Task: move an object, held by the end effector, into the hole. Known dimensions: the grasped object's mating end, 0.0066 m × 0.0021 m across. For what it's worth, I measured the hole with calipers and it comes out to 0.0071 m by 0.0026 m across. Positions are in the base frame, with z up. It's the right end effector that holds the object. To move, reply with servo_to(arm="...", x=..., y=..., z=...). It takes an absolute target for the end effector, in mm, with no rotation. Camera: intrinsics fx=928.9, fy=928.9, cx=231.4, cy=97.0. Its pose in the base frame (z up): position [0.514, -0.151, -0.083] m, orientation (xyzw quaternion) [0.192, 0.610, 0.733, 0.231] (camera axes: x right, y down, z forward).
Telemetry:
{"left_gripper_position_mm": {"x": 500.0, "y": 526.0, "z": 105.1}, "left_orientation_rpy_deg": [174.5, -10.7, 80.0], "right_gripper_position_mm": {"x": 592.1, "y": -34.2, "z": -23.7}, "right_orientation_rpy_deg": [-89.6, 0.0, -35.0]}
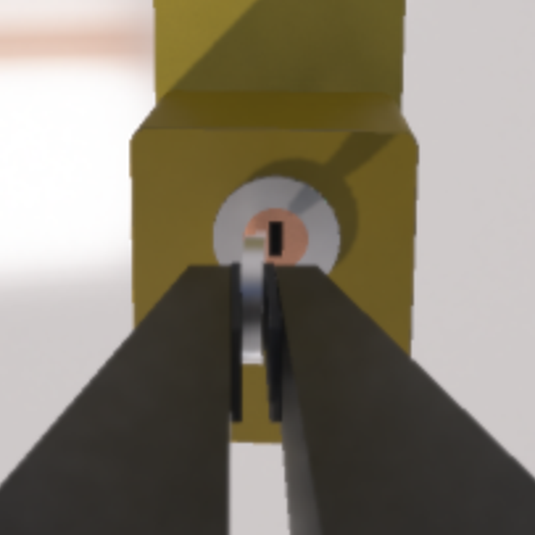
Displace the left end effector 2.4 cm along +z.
servo_to(arm="left", x=500.0, y=526.0, z=129.1)
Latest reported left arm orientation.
[174.5, -10.7, 80.0]
